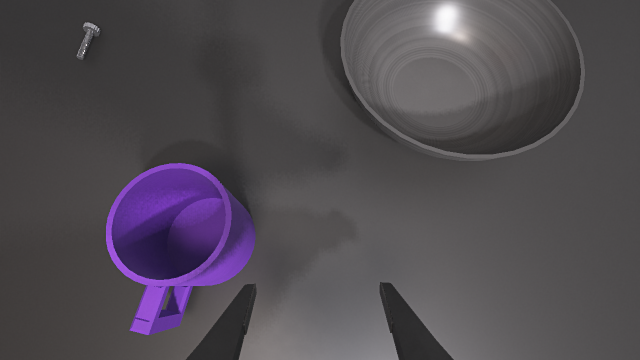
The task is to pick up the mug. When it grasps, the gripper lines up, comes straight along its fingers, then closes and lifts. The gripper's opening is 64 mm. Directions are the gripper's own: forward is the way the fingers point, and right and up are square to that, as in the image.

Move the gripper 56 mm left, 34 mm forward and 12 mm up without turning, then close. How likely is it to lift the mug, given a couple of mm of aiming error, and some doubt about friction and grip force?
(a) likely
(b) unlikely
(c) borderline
c

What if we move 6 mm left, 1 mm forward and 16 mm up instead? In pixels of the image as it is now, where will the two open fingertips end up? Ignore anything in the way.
(241, 261) and (368, 259)

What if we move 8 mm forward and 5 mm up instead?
(258, 270) and (377, 269)

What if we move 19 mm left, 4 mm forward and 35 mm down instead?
(230, 333) and (341, 331)

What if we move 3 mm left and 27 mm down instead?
(254, 327) and (370, 326)

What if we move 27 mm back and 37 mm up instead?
(237, 258) and (398, 256)

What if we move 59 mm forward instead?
(271, 229) and (363, 228)

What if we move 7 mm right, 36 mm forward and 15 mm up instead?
(276, 226) and (381, 225)

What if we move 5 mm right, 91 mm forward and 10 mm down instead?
(283, 219) and (364, 218)
